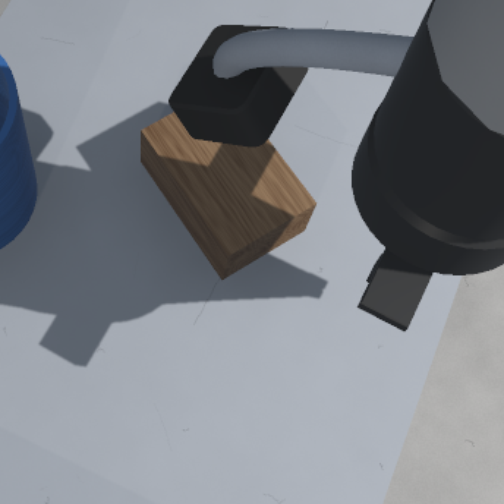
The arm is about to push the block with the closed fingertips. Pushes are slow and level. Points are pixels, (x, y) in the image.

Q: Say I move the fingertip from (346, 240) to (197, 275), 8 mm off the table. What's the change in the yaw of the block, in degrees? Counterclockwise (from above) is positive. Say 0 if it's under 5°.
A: -14
